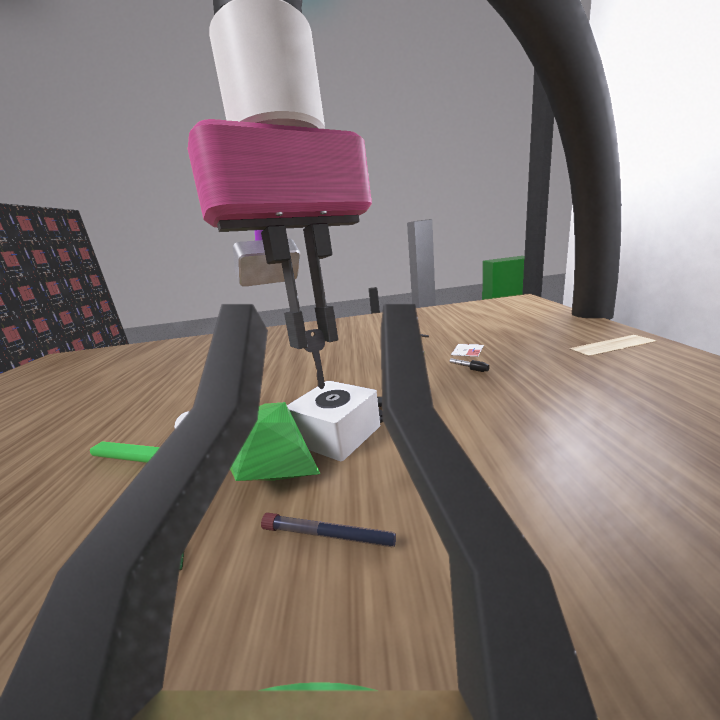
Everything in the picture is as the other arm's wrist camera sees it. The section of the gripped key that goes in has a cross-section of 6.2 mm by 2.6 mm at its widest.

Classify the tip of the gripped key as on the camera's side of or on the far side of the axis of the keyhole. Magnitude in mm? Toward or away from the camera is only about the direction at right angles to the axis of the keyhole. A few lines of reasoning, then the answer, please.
Bottom at (321, 389), keyhole at (332, 397)
Gap along the axis ≈ 11.1 mm
Pushed straight in, it lands at (323, 400)
Its miss has a component of 1.2 px towards the camera
Scale that way ≈ 0.5 px/mm
Offset = 1.2 / 0.5 = 2.4 mm
So: 2.4 mm to the camera's side
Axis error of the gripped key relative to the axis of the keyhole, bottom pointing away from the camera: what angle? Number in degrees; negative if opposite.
-8
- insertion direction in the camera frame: [0.12, 0.93, 0.35]
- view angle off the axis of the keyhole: 64 degrees
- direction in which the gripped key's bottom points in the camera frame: [0.14, 0.97, 0.22]
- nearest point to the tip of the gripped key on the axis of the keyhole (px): (330, 386)
